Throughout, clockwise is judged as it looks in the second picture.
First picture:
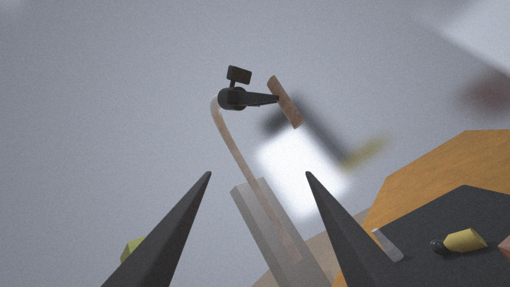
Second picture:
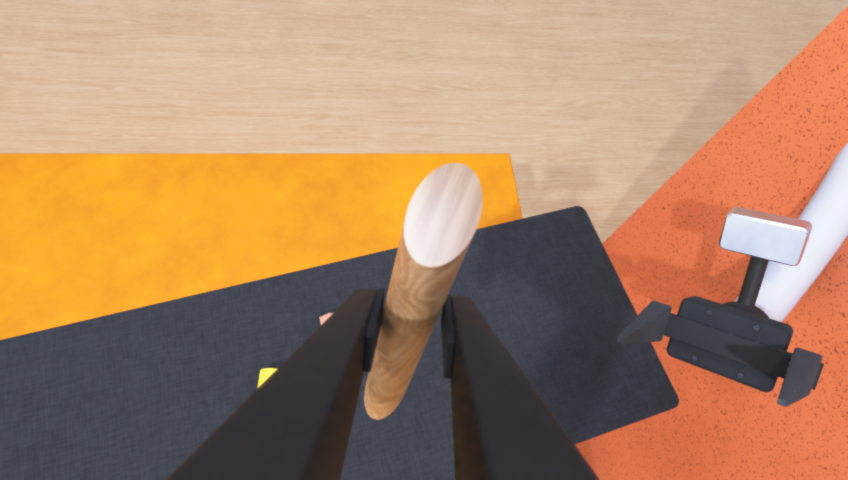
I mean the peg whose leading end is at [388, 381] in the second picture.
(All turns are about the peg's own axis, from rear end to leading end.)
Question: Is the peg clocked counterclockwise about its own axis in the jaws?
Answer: No
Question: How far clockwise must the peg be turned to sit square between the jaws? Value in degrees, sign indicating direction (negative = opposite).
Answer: -15
